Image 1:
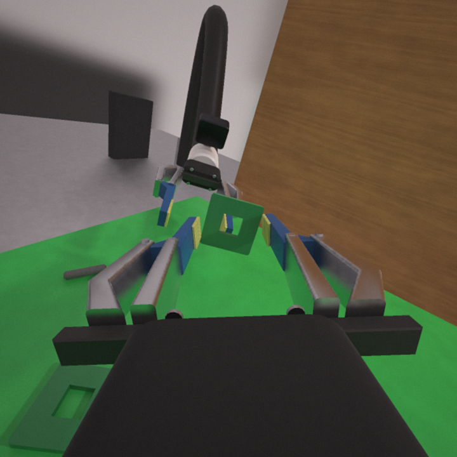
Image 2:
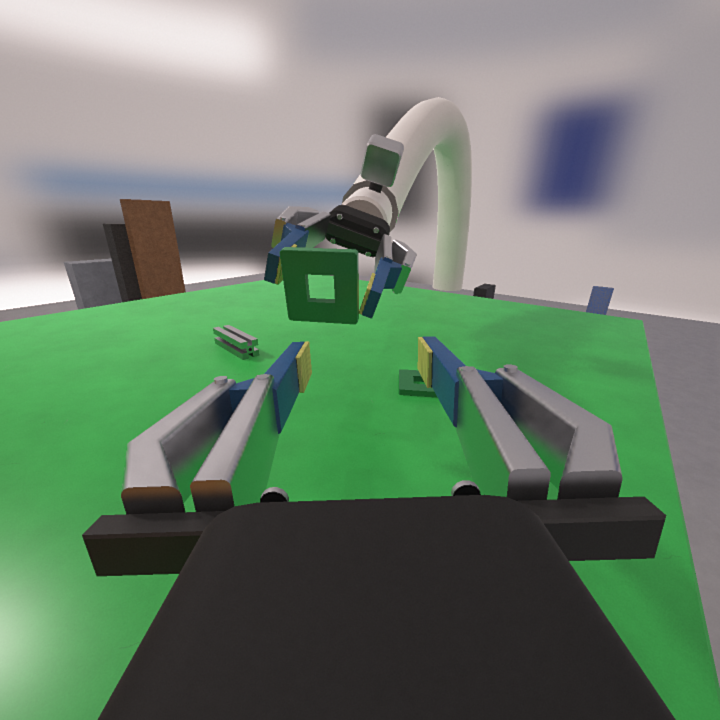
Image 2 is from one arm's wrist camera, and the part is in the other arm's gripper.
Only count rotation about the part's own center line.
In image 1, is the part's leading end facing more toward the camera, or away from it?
Away
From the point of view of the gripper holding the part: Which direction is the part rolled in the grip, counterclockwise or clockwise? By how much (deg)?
18 degrees clockwise
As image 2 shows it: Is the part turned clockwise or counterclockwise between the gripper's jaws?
Counterclockwise
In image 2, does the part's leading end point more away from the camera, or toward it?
Toward
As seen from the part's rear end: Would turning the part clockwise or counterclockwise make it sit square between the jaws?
Counterclockwise
